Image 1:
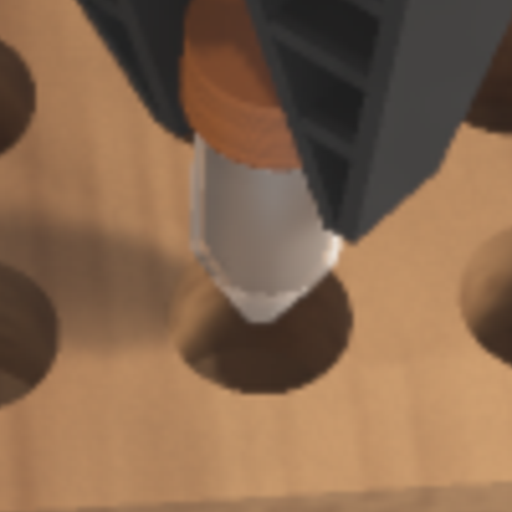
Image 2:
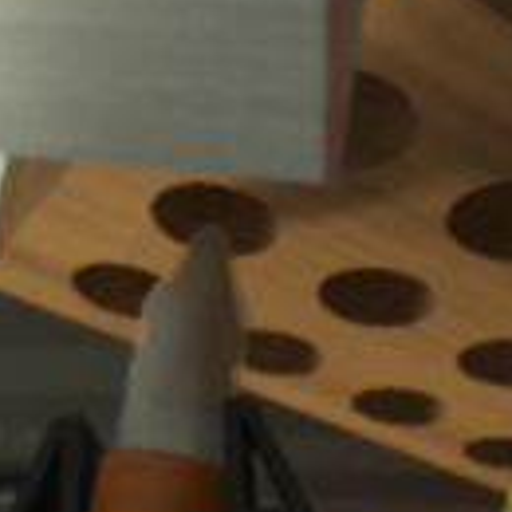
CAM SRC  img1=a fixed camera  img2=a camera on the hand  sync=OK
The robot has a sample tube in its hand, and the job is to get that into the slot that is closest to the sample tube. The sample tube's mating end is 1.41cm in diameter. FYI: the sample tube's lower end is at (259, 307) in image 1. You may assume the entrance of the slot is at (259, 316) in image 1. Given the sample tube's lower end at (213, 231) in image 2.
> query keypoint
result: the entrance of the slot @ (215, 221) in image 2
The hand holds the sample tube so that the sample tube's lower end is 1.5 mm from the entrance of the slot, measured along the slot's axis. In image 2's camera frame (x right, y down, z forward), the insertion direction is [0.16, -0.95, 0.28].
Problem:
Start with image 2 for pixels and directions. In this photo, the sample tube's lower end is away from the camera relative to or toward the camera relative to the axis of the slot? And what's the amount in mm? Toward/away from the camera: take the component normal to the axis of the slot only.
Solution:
0 mm
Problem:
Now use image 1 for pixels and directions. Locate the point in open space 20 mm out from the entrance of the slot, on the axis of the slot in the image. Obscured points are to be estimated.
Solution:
(268, 196)
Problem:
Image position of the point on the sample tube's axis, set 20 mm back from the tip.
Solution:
(269, 187)
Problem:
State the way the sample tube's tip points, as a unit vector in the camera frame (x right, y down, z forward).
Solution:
[0.03, 0.59, 0.80]
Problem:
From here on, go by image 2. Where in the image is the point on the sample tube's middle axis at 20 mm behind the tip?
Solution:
(187, 366)
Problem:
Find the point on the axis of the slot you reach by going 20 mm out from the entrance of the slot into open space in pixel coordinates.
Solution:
(189, 356)
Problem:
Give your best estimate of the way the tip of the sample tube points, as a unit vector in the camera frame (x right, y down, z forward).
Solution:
[0.16, -0.95, 0.28]
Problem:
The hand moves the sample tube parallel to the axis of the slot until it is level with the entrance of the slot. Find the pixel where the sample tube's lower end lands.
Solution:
(215, 221)
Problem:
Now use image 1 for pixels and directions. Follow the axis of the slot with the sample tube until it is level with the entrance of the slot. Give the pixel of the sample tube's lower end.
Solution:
(259, 316)
